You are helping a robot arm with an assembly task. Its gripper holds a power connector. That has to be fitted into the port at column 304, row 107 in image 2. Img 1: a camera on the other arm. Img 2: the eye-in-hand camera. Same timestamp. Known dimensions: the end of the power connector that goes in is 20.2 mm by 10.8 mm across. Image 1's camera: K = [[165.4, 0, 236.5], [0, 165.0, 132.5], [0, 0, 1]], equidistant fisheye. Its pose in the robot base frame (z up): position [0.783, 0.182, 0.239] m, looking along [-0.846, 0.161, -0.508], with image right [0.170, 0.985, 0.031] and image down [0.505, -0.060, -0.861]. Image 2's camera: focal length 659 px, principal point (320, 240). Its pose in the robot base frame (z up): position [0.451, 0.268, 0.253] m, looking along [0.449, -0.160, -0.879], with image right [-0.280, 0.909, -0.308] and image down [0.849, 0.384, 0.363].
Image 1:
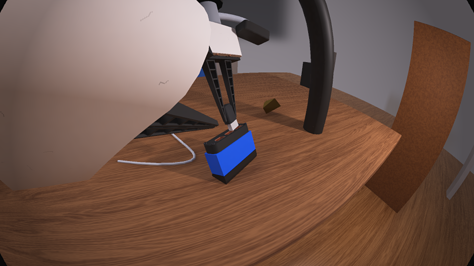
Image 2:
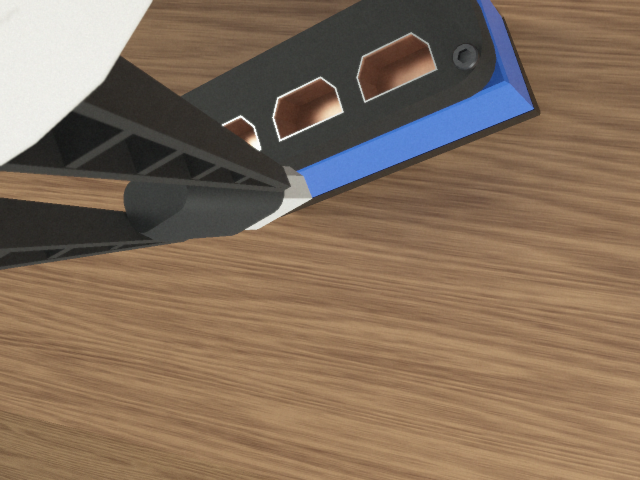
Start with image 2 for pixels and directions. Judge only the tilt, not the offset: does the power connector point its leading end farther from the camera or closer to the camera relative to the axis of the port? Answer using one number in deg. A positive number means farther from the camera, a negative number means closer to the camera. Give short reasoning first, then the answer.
If it were straight, the power connector would be seen about 30° from end-on
It's seen about 36° from end-on
Its back end leans 36 - 30 = 6° farther from the camera, so its leading end points closer to the camera
Answer: -6

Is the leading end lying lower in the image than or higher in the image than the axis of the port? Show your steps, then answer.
Leading end at (277, 196), port at (304, 107)
Gap along the axis ≈ 12.6 mm
Pushed straight in, it lands at (299, 197)
Its miss has a component of 89.8 px down in the image
Scale that way ≈ 3.49 px/mm
Offset = 89.8 / 3.49 = 25.7 mm
Answer: Lower

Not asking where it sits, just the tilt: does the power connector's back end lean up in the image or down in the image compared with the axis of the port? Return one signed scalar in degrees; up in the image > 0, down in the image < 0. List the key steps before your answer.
Leading end at (277, 196)
30 mm back along its center line: (201, 196)
If it were straight, that would be at (213, 190)
The difference has a component of 7.9 px down in the image
At about 4.27 px/mm, that's 7.9 / 4.27 = 1.9 mm
Its back end leans asin(1.9 / 30) = 4° that way, so its leading end points up in the image
Answer: -4

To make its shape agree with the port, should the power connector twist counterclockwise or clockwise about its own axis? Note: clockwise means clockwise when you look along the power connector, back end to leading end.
Clockwise
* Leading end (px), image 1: (233, 128)
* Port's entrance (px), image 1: (229, 132)
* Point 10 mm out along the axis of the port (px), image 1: (227, 127)
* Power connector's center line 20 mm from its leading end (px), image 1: (229, 118)
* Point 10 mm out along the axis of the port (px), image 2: (287, 101)
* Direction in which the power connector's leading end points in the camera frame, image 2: [0.54, -0.06, 0.84]
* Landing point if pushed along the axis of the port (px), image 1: (235, 134)

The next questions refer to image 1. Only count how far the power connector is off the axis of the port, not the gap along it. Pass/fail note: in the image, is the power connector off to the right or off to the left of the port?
Off to the right

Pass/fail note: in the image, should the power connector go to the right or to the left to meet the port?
To the left
